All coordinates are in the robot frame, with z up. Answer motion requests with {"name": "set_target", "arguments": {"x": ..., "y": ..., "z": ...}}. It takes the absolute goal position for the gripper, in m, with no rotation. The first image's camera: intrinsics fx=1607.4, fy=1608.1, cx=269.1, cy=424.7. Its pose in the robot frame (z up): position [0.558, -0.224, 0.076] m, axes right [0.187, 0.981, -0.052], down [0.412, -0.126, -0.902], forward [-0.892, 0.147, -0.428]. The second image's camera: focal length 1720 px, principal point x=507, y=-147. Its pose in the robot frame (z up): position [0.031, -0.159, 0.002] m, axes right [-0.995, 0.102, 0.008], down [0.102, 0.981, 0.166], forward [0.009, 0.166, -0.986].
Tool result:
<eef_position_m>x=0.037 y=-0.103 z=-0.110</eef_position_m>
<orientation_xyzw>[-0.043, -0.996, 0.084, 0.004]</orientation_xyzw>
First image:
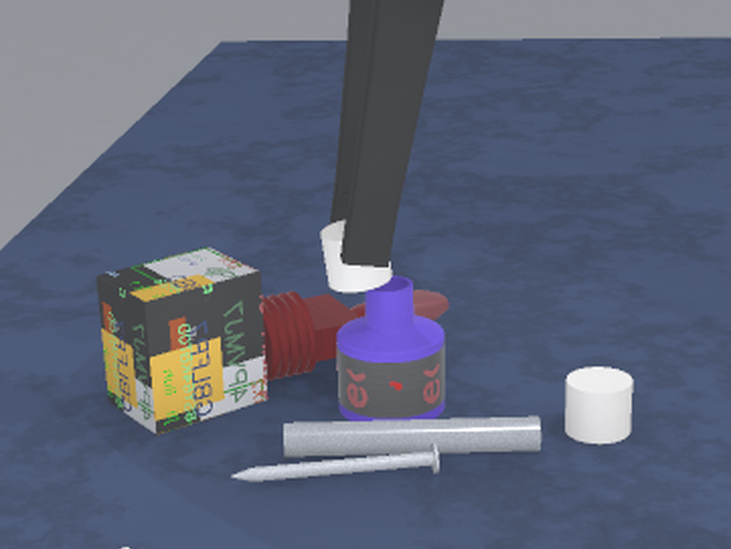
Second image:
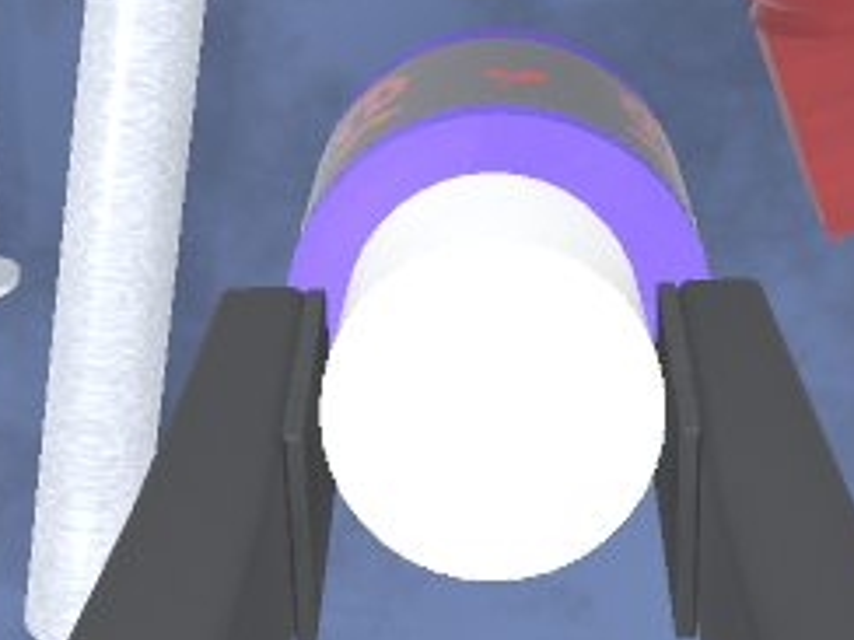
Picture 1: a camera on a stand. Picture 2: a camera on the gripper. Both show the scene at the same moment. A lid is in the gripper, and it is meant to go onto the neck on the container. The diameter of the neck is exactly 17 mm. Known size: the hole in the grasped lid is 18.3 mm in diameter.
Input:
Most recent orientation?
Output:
[-0.043, -0.996, 0.084, 0.004]

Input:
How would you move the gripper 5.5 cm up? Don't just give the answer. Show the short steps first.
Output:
Now at x=0.037 y=-0.103 z=-0.110
Move by x=0.000 y=0.000 z=0.055
x: 0.037 + 0.000 = 0.037
y: -0.103 + 0.000 = -0.103
z: -0.110 + 0.055 = -0.055
So: {"name": "set_target", "arguments": {"x": 0.037, "y": -0.103, "z": -0.055}}
